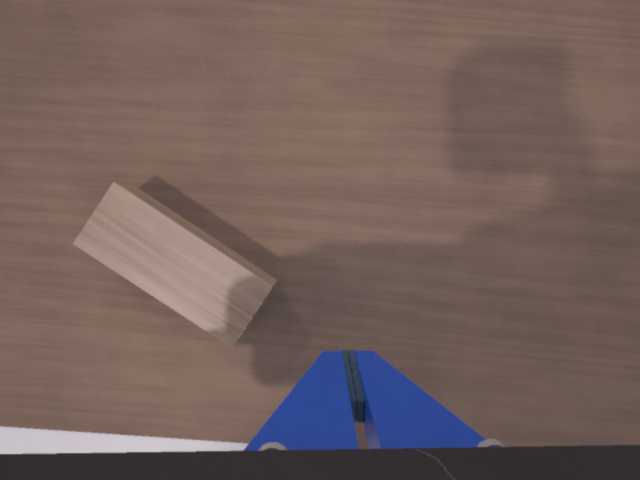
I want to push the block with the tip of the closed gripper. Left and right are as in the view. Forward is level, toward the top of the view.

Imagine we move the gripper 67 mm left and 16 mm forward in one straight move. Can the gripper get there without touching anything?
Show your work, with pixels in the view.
Path of the gripper's tip: [347, 359] to [141, 312]
Height above the table: 8 mm to 8 mm
After 27 mm, a finger hits the block at [235, 339].
Answer: No.
